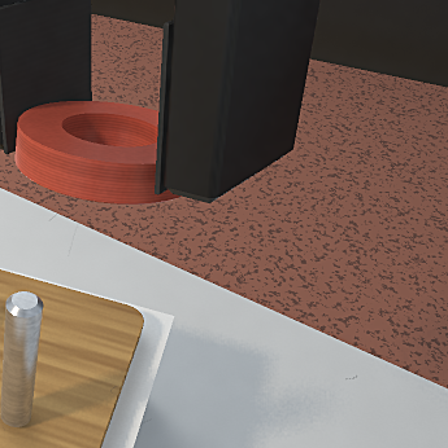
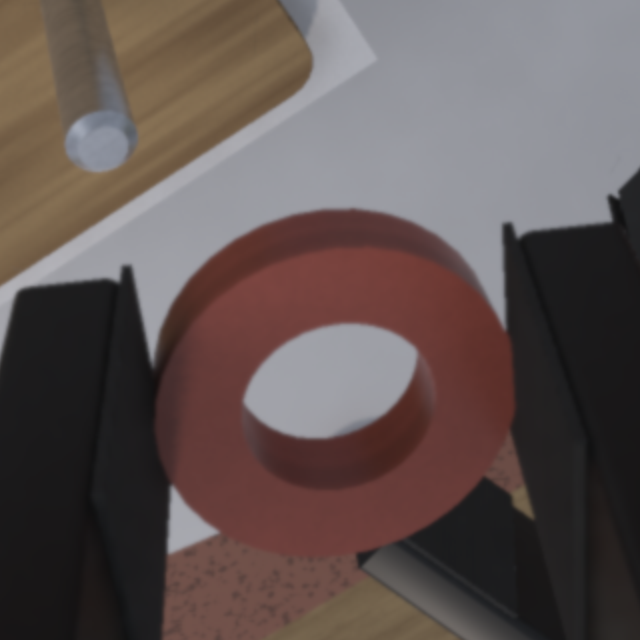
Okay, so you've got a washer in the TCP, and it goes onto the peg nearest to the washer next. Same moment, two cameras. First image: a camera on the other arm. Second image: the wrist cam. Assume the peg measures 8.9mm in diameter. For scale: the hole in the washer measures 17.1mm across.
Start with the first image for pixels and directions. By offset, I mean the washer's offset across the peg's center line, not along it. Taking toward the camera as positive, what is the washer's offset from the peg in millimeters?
9 mm
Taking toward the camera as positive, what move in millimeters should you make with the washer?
-9 mm
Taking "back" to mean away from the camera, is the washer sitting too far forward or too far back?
too far forward
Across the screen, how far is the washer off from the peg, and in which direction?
13 mm to the right
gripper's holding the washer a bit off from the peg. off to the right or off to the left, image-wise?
to the right
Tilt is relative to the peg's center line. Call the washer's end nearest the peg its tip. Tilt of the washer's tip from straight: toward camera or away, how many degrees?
Toward, 11°
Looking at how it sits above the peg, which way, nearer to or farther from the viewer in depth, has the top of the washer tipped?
Away from the viewer
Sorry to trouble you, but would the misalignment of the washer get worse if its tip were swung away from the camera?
No
